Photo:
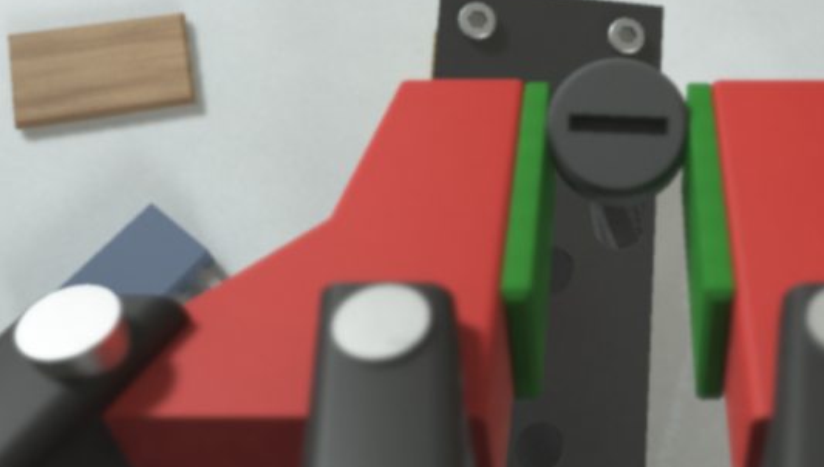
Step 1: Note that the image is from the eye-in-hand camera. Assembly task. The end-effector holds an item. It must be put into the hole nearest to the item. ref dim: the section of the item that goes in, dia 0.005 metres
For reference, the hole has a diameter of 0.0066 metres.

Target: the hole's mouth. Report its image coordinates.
(550, 270)

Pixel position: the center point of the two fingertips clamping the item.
(618, 135)

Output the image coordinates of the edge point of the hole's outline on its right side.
(574, 270)

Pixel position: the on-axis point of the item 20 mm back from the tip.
(618, 180)

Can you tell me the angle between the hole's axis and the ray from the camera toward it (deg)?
8

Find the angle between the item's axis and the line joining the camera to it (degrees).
11

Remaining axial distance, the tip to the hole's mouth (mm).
Hard to tell when looking along the axis: roughly 33 to 47 mm. A look from the side would settle it.

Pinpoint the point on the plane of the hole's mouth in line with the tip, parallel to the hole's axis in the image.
(571, 262)

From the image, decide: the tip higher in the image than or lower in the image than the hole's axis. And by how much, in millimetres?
1.1 mm higher

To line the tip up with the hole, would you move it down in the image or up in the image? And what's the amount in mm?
1.1 mm down

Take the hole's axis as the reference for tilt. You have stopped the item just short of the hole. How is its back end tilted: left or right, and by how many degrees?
Left, 10°

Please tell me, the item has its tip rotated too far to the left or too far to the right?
Too far to the right.

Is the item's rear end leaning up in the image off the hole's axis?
Yes
